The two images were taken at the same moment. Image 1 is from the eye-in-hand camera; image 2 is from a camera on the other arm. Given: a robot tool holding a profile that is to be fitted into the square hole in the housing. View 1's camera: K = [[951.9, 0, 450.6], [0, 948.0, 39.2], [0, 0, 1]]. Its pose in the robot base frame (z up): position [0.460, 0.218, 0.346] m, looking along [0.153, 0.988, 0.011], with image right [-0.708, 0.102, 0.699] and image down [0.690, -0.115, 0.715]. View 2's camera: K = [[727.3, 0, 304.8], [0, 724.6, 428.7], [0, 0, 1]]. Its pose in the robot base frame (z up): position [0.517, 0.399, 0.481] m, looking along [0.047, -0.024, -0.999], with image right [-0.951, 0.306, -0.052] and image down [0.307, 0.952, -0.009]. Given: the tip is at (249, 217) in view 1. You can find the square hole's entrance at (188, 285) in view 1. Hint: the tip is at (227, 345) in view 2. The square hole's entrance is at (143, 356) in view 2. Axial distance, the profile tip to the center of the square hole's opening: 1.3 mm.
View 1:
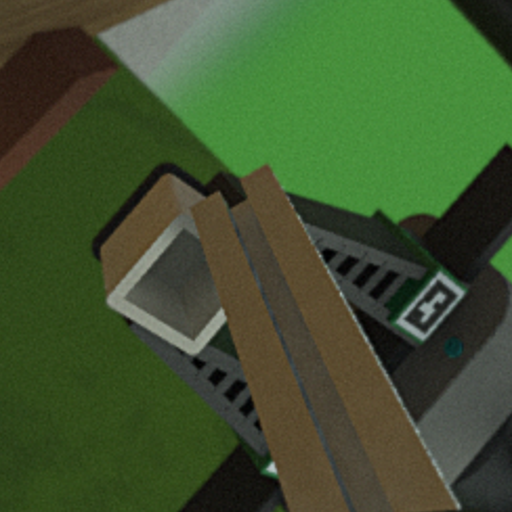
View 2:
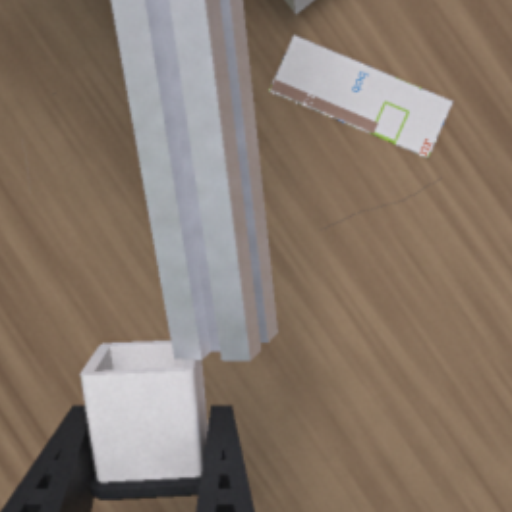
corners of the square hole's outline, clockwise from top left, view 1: (183, 227), (250, 273), (193, 341), (123, 298)
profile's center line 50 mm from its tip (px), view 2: (186, 47)
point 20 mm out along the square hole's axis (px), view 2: (130, 248)
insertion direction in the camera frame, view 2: [0.03, 0.92, 0.40]
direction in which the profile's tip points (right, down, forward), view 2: [0.08, 0.89, 0.45]
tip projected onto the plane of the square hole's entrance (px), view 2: (228, 352)
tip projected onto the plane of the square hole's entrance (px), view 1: (247, 214)
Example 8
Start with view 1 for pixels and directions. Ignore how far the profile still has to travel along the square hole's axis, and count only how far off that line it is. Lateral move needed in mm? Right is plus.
-13.7 mm
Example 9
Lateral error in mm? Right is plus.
13.7 mm
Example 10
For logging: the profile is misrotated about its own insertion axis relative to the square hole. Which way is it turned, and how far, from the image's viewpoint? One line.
clockwise 21 degrees
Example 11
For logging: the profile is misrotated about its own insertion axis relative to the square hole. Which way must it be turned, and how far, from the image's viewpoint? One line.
counterclockwise 21 degrees
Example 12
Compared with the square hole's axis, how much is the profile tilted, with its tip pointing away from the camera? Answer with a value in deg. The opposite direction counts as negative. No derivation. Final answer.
-4
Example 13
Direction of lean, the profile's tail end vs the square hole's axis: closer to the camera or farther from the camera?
farther
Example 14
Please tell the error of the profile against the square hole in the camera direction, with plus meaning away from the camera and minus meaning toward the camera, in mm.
-7.8 mm
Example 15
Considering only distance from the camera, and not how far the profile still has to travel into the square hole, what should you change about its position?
Move it farther from the camera
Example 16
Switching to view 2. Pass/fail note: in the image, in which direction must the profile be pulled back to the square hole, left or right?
Left
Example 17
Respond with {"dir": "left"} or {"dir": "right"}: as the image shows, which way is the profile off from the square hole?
{"dir": "right"}
